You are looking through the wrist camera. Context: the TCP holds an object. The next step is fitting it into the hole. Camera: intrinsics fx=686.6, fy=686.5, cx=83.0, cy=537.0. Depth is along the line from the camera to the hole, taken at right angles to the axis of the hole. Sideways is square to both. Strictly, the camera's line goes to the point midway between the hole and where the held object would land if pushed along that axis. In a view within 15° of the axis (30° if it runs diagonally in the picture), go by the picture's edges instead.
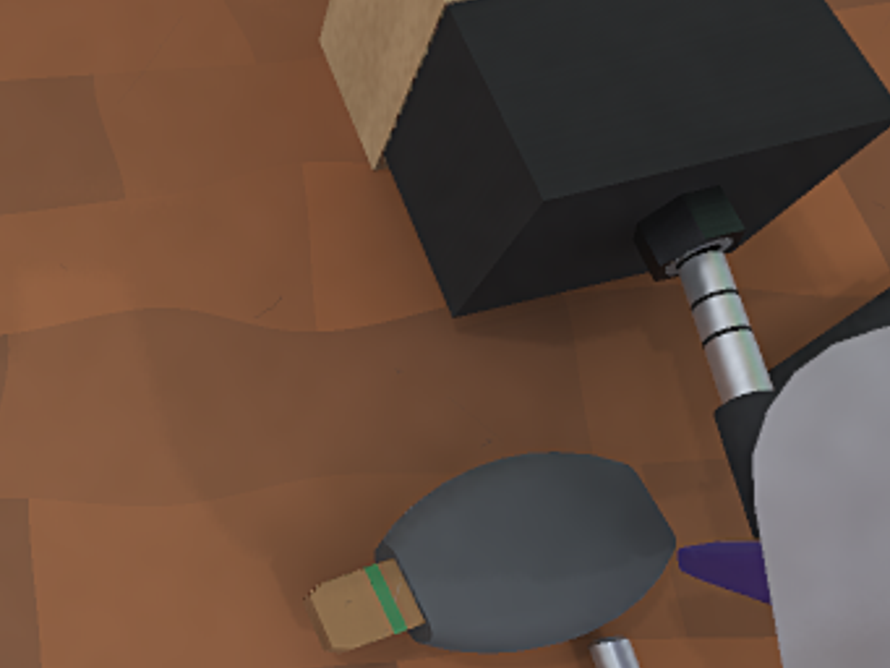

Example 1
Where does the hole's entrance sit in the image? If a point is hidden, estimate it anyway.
(698, 257)
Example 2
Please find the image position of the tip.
(699, 260)
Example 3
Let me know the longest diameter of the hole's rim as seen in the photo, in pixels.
51
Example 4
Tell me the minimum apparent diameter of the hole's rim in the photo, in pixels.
12
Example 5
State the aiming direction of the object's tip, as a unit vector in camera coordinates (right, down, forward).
[0.03, -0.94, 0.34]
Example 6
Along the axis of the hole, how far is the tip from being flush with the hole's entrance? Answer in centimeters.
0.1 cm
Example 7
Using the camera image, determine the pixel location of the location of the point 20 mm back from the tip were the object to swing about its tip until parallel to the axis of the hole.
(752, 356)
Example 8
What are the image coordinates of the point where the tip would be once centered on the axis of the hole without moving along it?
(699, 260)
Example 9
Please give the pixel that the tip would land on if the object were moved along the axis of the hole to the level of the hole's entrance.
(698, 257)
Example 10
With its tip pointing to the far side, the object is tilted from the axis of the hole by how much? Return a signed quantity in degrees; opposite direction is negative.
13
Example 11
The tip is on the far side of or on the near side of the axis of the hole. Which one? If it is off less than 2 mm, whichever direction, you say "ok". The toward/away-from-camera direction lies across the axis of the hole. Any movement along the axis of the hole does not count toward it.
ok
